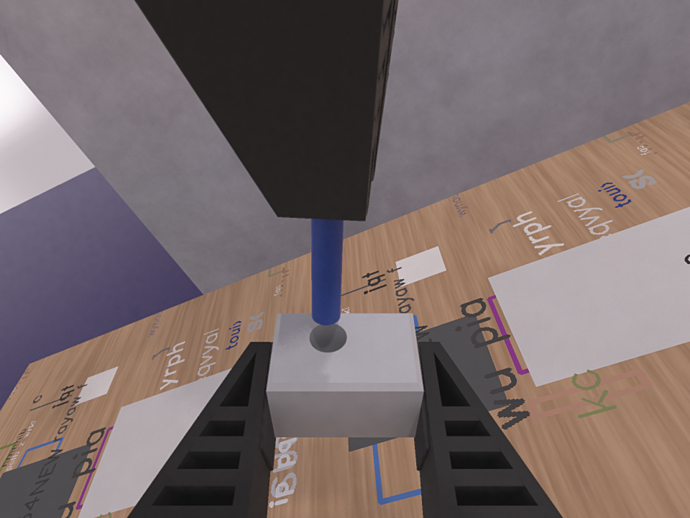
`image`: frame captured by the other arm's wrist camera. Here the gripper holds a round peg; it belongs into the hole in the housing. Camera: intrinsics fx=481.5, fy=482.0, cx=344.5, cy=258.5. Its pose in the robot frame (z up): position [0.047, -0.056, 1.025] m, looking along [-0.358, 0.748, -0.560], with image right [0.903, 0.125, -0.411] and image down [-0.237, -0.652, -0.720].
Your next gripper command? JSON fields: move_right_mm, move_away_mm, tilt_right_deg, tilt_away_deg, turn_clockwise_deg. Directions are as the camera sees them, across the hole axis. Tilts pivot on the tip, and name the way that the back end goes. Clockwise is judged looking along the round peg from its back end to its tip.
{"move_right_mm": 0.3, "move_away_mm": -2.5, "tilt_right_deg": -2, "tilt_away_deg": -8, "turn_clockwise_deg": 0}
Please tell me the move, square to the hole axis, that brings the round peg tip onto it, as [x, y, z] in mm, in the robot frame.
[0.6, -2.4, -0.3]
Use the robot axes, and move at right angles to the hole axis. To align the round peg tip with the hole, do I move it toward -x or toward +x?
+x
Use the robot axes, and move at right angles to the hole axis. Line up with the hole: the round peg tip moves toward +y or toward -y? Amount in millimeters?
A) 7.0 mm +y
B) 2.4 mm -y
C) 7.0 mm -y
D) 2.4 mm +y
B
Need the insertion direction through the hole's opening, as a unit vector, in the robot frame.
[-0.41, 0.01, -0.91]
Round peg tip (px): (326, 317)
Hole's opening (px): (328, 337)
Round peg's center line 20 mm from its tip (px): (327, 236)
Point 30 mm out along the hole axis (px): (324, 224)
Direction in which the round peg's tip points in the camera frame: [-0.03, 0.83, 0.56]
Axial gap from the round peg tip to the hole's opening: 3.4 mm
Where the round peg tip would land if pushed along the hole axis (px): (326, 328)
